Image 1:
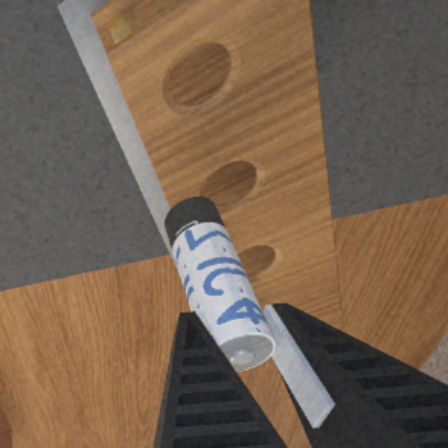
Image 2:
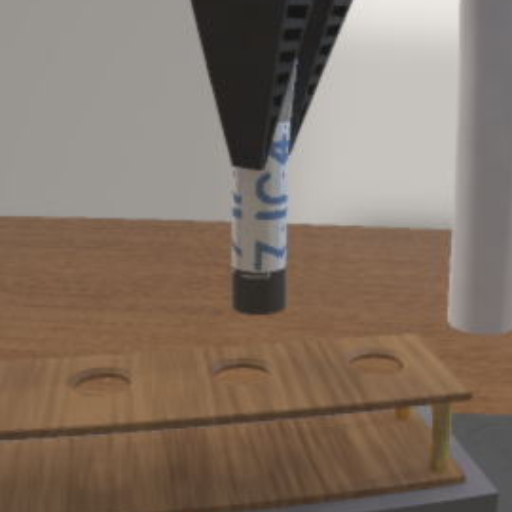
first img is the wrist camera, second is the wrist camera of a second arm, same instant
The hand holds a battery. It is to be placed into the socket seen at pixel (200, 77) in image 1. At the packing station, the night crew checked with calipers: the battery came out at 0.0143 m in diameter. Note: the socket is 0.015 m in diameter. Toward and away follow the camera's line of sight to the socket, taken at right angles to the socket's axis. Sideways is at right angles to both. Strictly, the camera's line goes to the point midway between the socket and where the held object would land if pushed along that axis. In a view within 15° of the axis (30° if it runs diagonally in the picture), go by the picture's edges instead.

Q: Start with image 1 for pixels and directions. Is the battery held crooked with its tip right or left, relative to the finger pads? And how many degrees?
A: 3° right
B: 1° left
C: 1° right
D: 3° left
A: A
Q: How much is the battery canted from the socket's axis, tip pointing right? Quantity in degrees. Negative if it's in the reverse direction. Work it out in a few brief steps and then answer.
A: Tip at (189, 217)
50 mm back along its center line: (241, 354)
If it were straight, that would be at (249, 354)
The difference has a component of 6.4 px left
At about 4.95 px/mm, that's 6.4 / 4.95 = 1.3 mm
Its rear end leans asin(1.3 / 50) = 1° that way, so its tip points right
Final answer: 1
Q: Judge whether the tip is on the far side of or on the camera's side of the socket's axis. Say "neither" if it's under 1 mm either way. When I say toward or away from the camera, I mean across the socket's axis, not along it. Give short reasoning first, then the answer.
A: Image 1: tip at (189, 217), socket at (200, 77)
Image 2: tip at (258, 307), socket at (376, 360)
Let g be the gap along the axis, d the offset away from image 1's camera, and s the offset to the right in image 1
s ≈ -16.7 mm
In image 1 it looks 28.5 mm out along the axis: 0.51 g + 0.85 d + 0.09 s = 28.5
In image 2 it looks 13.0 mm out along the axis: 0.92 g - 0.15 d - 0.36 s = 13.0
Solving: g = 12.2 mm, d = 28.0 mm
Final answer: Far side
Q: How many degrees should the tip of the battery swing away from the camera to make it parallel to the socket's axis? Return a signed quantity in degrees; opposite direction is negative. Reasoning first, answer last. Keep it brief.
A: Tip at (189, 217)
50 mm back along its center line: (241, 354)
If it were straight, that would be at (249, 354)
The difference has a component of 2.8 px towards the camera
At about 2.5 px/mm, that's 2.8 / 2.5 = 1.1 mm
Its rear end leans asin(1.1 / 50) = 1° that way, so its tip points away from the camera
Final answer: -1
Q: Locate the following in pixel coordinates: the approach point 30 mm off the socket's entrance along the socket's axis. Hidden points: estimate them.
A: (240, 141)
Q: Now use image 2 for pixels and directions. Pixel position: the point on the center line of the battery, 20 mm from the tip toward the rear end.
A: (259, 235)
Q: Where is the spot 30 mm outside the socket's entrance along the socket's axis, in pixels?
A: (379, 252)
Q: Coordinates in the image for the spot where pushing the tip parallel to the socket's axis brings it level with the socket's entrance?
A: (259, 349)
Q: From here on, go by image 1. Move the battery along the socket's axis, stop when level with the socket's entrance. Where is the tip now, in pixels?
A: (179, 192)
